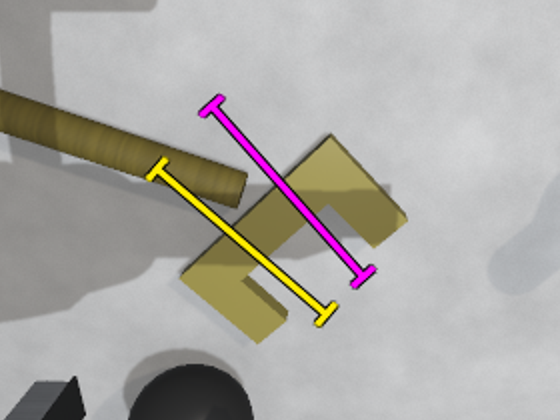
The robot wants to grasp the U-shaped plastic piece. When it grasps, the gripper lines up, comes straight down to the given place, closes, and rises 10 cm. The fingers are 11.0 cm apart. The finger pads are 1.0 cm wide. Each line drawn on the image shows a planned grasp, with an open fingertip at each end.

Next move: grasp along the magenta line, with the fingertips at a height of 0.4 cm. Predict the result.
It's held firmly, and lifts cleanly.
